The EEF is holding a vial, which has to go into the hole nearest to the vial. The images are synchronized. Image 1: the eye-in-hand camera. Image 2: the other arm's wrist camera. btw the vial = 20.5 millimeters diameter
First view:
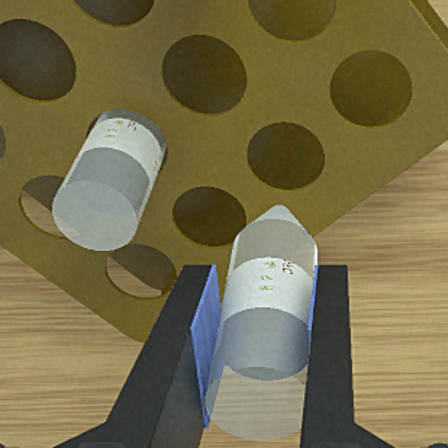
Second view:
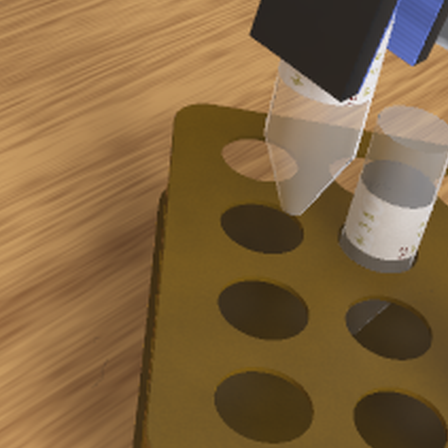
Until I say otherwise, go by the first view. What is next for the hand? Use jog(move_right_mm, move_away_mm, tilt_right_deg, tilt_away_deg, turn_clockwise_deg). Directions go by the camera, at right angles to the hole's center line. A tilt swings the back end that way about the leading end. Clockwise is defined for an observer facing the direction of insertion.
jog(0.0, 0.2, 0, 0, 0)
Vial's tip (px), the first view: (279, 213)
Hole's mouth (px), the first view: (285, 158)
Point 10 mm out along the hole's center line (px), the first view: (283, 175)
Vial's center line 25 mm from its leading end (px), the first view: (273, 271)
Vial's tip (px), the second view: (292, 208)
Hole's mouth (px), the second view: (263, 307)
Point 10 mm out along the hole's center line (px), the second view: (272, 275)
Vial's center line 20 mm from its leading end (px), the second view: (312, 134)
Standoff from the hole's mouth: 3.02 cm
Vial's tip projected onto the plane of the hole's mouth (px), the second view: (264, 307)
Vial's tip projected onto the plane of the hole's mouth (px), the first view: (285, 157)
